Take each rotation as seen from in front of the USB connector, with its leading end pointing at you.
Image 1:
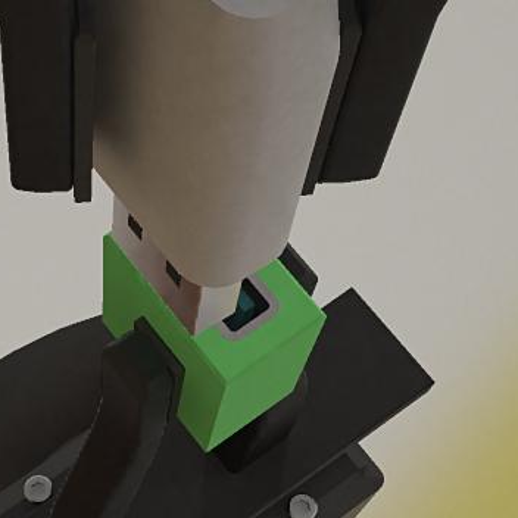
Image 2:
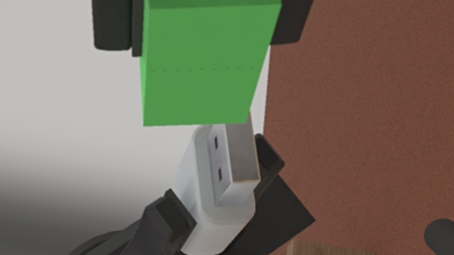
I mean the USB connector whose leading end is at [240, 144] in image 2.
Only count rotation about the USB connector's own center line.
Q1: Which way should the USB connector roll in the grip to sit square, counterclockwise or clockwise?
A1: counterclockwise

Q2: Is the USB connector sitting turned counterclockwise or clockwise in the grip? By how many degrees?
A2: clockwise, 31.3 deg
